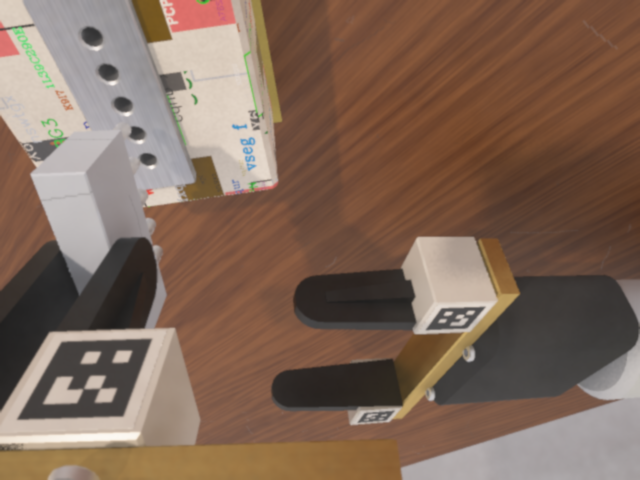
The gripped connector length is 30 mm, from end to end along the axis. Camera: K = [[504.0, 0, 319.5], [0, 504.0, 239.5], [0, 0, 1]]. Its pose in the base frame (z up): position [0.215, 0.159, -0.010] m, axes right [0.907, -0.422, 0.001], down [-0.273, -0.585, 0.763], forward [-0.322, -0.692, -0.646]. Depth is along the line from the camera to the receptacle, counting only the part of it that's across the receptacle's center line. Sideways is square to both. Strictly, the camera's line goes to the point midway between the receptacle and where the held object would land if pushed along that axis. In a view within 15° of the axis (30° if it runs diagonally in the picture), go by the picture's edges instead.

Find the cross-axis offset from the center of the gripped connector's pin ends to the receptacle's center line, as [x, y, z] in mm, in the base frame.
[5.7, 15.2, 0.0]
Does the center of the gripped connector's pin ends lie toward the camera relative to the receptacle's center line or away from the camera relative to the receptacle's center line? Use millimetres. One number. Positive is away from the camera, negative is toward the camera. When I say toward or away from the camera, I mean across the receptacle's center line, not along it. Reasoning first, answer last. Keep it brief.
Leading end at [141, 194], receptacle at [122, 106]
Gap along the axis ≈ 11.7 mm
Pushed straight in, it lands at [147, 161]
Its miss has a component of 47.6 px away from the camera
Scale that way ≈ 3.33 px/mm
Offset = 47.6 / 3.33 = 14.3 mm
Final answer: +14.3
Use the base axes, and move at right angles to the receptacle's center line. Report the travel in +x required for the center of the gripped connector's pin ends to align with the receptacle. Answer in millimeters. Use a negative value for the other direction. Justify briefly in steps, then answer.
Move right ≈ -7.7 mm, along [0.65, -0.75, -0.09]
Move away from the camera ≈ -14.3 mm, along [-0.75, -0.66, 0.05]
x: -7.7 × 0.65 + -14.3 × -0.75 = 5.7 mm
Final answer: +5.7
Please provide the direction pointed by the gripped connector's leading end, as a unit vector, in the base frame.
[-0.12, -0.24, -0.96]
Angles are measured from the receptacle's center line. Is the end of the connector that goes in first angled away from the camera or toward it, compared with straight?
away
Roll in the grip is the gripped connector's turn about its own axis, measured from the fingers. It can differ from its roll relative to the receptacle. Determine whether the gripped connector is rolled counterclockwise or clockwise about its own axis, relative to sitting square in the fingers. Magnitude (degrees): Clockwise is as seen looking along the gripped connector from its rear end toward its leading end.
0°
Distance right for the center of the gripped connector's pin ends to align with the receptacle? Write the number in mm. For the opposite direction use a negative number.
-7.7
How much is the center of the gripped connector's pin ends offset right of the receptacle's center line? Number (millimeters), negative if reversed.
+7.7
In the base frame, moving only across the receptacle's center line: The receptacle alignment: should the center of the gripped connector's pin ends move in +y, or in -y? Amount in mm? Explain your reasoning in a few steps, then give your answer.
Move right ≈ -7.7 mm, along [0.65, -0.75, -0.09]
Move away from the camera ≈ -14.3 mm, along [-0.75, -0.66, 0.05]
y: -7.7 × -0.75 + -14.3 × -0.66 = 15.2 mm
Final answer: +y, 15.2 mm
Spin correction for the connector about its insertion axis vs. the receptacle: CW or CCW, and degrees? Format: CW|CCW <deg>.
CCW 4
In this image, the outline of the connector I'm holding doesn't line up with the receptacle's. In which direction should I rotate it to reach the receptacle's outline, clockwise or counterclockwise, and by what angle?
Counterclockwise, 4°.
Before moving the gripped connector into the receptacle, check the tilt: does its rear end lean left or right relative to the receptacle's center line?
left
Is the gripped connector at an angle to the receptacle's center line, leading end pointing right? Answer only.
yes
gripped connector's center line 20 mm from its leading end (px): [112, 243]
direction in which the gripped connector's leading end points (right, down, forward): [-0.01, -0.56, 0.83]
